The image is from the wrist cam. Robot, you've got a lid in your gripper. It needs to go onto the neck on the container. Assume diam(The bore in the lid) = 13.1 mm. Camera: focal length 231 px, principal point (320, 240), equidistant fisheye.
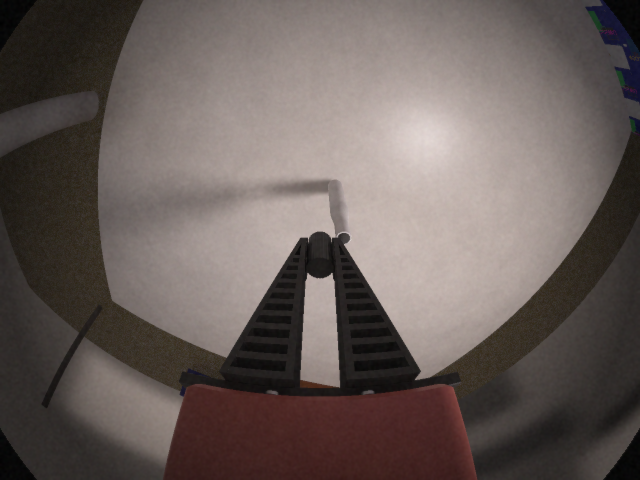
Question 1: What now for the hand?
Move the lid 18.0 mm to the right. Then guide it straight on.
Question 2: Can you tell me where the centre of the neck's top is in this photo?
(343, 238)
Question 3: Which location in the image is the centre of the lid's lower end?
(320, 241)
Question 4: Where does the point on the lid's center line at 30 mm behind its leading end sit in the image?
(320, 266)
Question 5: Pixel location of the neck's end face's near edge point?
(343, 231)
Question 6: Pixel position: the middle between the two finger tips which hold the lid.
(320, 246)
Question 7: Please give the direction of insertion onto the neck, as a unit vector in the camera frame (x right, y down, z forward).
[0.00, -0.53, 0.84]
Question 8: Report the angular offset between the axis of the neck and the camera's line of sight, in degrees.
32.4°
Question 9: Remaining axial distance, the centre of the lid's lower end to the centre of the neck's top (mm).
1.4 mm
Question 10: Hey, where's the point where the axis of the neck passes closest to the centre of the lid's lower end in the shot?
(343, 239)
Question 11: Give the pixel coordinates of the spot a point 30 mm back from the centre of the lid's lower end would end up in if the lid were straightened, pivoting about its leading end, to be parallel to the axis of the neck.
(319, 266)
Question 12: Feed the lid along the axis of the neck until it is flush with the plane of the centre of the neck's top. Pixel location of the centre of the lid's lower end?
(320, 240)
